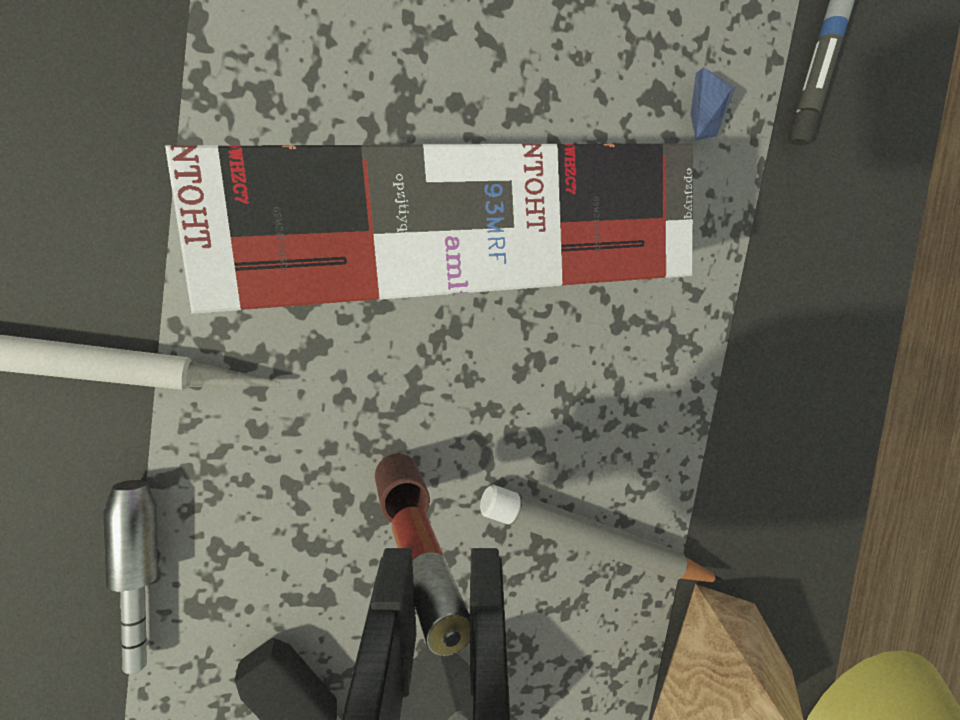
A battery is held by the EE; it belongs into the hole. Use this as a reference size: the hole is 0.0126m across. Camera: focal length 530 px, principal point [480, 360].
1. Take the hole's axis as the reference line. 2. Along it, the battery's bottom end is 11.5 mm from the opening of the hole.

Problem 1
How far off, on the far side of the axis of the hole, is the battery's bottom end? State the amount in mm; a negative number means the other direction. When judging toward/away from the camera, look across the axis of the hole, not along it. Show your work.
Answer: Tip at [409, 522], hole at [405, 502]
Gap along the axis ≈ 11.5 mm
Pushed straight in, it lands at [404, 506]
Its miss has a component of 3.2 px farther from the camera
Scale that way ≈ 3.05 px/mm
Offset = 3.2 / 3.05 = 1.0 mm
Answer: 1.0
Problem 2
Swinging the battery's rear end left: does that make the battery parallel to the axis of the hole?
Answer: yes
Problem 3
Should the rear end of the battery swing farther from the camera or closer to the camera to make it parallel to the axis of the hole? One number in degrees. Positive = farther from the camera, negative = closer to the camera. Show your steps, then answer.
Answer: Tip at [409, 522]
30 mm back along its center line: [434, 591]
If it were straight, that would be at [427, 580]
The difference has a component of 14.1 px farther from the camera
At about 3.87 px/mm, that's 14.1 / 3.87 = 3.6 mm
Its rear end leans asin(3.6 / 30) = 7° that way, so its tip points closer to the camera
Answer: -7
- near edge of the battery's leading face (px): [405, 508]
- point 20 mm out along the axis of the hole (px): [415, 532]
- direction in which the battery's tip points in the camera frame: [-0.32, -0.25, 0.91]
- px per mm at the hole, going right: 3.4
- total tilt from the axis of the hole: 7 deg
